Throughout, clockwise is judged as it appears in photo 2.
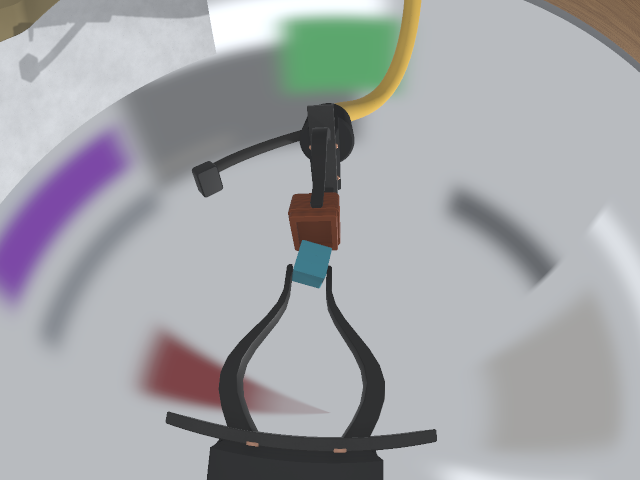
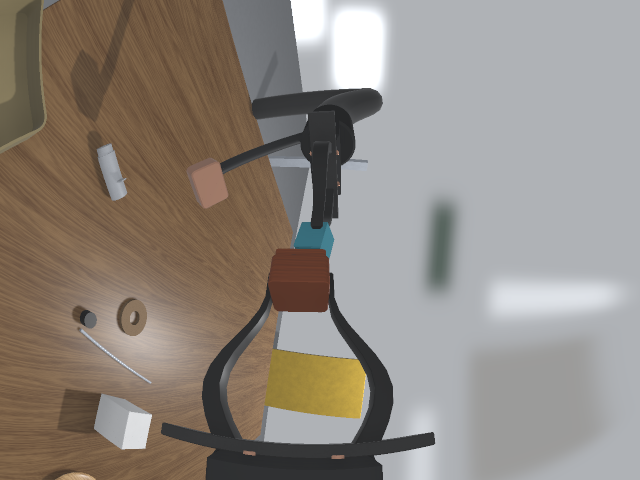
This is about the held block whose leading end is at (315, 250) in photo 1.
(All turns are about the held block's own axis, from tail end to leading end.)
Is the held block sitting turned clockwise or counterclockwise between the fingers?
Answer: Counterclockwise
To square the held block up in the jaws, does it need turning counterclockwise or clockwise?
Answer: Clockwise
